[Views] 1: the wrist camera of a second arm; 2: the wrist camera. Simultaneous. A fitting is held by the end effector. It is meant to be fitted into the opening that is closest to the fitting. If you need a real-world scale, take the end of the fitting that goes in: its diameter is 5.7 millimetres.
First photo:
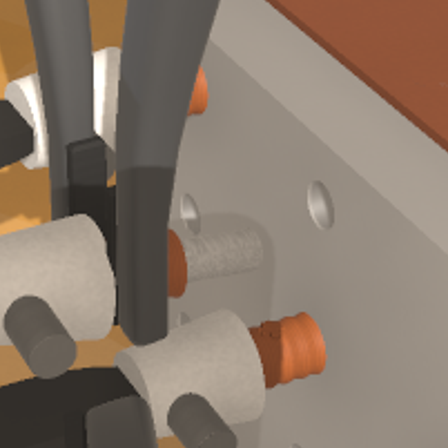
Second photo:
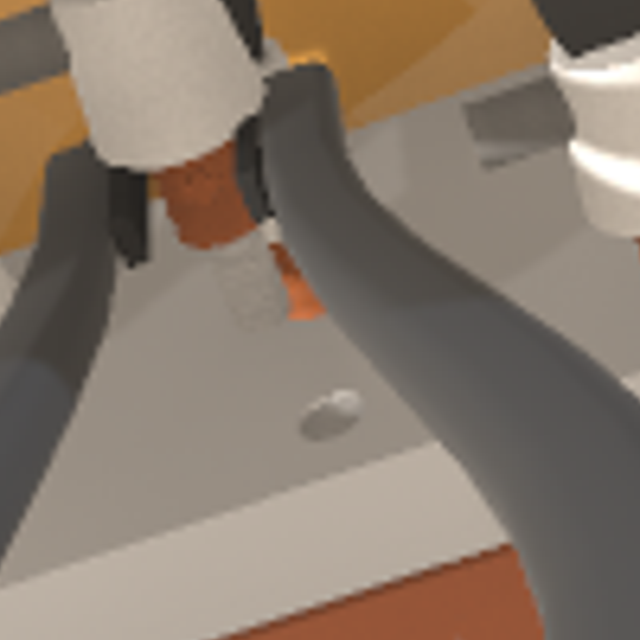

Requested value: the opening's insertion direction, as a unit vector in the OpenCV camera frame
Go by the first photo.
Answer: [0.91, -0.27, 0.31]
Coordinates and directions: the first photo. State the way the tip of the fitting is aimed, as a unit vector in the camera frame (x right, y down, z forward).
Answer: [0.92, -0.18, 0.36]
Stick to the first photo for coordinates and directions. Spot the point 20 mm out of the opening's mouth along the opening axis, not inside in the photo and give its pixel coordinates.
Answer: (188, 241)
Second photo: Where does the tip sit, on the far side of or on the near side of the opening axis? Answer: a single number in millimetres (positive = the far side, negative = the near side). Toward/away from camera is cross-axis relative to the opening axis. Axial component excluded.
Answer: +2.7
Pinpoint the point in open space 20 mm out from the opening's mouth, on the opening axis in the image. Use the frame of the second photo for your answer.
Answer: (257, 246)
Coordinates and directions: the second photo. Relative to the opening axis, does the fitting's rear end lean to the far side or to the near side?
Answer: near side
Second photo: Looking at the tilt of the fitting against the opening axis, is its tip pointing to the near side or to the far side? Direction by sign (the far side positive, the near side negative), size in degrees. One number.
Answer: +6
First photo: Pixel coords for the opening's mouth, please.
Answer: (320, 205)
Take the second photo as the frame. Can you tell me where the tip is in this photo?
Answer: (264, 315)
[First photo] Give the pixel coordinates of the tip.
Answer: (252, 249)
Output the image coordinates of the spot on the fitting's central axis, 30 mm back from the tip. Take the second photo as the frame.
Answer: (155, 57)
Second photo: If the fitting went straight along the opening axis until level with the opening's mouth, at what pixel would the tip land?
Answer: (307, 410)
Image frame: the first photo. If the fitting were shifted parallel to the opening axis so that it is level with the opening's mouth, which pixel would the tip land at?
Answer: (328, 229)
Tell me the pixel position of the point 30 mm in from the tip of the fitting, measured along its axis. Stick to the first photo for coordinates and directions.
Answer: (44, 284)
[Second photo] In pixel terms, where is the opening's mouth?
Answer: (331, 416)
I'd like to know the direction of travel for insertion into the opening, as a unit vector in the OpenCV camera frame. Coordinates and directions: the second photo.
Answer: [0.36, 0.85, 0.39]
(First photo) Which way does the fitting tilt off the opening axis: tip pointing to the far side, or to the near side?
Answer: far side
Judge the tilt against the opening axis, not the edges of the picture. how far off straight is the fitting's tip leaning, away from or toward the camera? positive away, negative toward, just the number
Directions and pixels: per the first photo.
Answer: +2°
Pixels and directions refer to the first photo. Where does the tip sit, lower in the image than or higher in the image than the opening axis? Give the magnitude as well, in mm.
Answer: lower, 3.3 mm
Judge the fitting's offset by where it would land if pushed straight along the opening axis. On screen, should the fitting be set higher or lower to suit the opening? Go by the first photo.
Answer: higher
